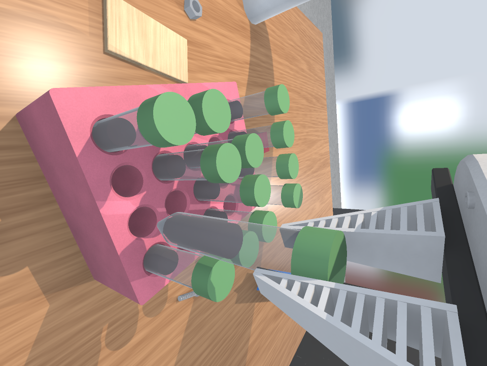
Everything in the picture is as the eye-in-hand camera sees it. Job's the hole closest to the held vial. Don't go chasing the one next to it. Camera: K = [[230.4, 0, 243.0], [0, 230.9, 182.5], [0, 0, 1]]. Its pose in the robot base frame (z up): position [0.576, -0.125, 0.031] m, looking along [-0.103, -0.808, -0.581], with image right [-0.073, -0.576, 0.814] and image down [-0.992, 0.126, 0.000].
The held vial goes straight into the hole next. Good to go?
Yes. It's lined up and straight, so guide it straight in.

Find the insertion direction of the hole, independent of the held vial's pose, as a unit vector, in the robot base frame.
[0.00, 0.00, -1.00]

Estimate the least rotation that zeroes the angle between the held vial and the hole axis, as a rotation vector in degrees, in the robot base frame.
[2, 1, 0]

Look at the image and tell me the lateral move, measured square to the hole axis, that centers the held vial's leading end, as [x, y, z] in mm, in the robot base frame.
[-0.2, -0.1, 0.0]

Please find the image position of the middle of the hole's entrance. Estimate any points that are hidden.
(144, 222)

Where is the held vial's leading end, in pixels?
(160, 224)

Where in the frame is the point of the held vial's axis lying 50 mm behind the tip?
(217, 237)

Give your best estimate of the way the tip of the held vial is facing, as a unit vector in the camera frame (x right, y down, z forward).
[-0.79, -0.02, 0.61]

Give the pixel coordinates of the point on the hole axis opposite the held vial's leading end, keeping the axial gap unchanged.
(160, 225)

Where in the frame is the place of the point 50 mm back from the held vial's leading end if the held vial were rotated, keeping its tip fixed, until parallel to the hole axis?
(219, 235)
